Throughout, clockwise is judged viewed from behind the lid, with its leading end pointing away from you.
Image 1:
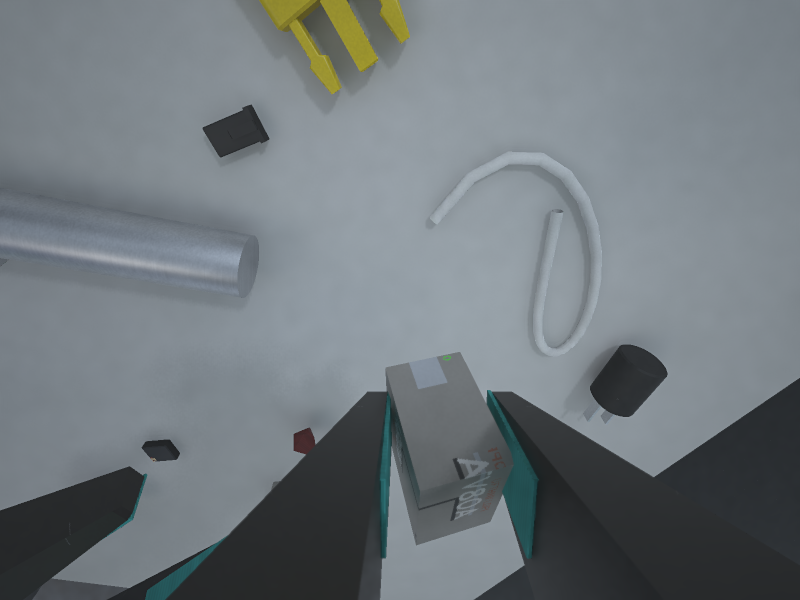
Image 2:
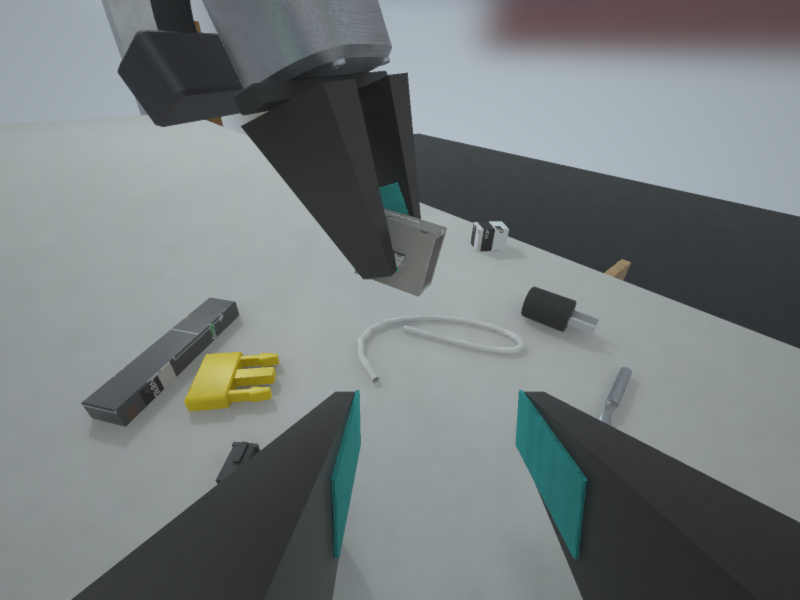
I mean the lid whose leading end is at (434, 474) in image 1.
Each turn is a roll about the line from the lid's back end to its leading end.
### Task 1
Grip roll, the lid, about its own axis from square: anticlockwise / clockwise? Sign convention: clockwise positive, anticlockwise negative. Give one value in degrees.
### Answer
-15
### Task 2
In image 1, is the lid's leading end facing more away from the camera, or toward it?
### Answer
Away
